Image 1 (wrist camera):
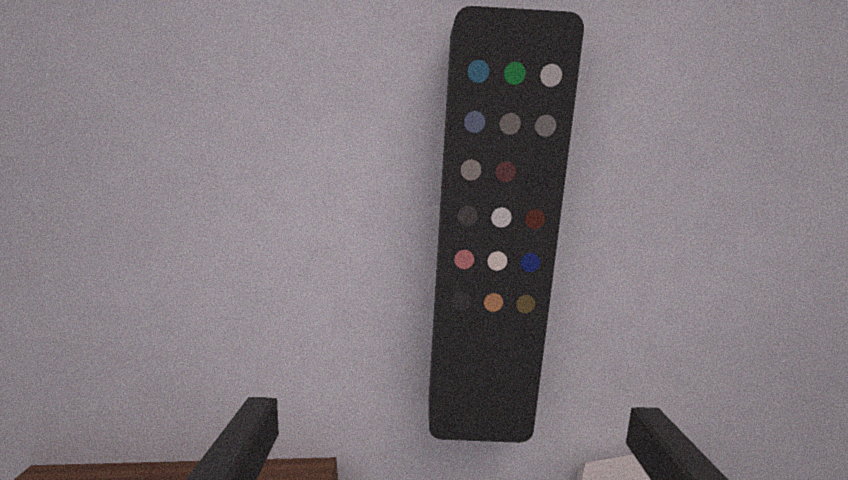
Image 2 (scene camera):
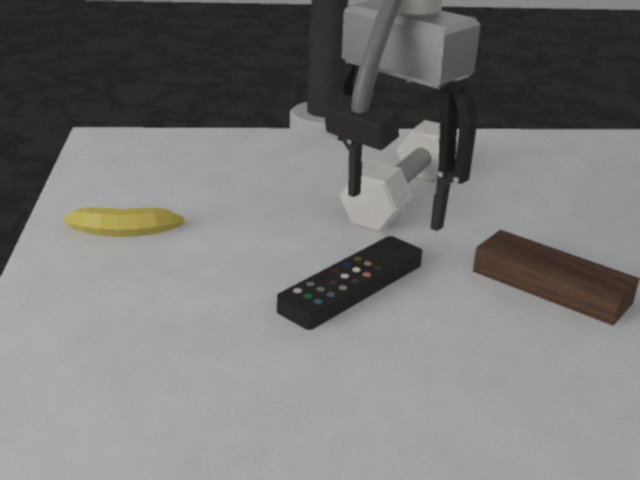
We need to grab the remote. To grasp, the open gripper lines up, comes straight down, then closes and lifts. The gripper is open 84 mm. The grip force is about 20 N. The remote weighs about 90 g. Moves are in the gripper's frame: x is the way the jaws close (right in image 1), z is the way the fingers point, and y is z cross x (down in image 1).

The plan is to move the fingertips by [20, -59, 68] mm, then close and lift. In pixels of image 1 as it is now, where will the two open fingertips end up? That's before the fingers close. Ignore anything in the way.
[386, 157] and [615, 165]

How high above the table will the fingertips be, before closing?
7 mm

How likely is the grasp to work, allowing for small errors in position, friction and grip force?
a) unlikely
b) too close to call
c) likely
c
